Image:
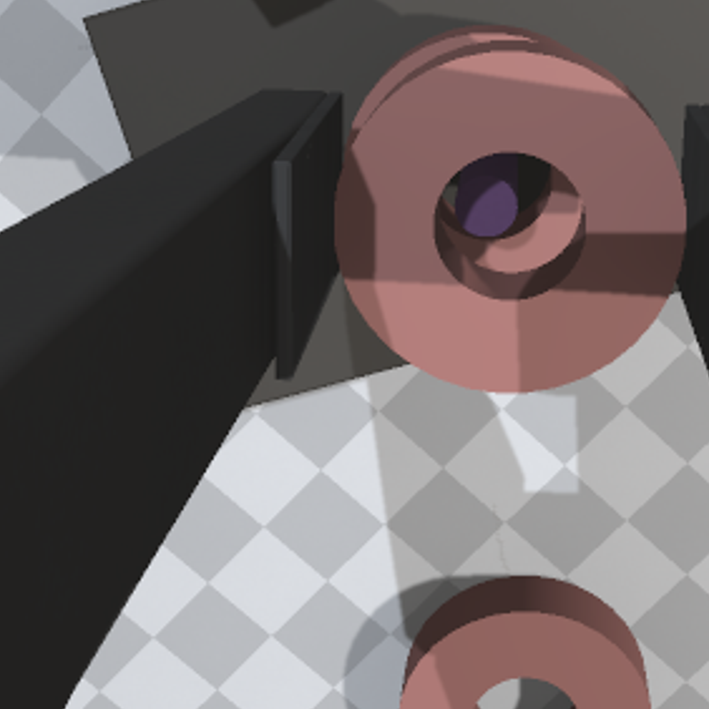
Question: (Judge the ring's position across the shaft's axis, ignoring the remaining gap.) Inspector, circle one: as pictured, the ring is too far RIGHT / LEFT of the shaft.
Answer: Right
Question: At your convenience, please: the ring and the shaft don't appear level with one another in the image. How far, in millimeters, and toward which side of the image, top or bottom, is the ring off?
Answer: Toward the top, 1.6 mm
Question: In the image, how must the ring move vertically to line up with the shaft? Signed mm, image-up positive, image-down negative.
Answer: -1.6 mm
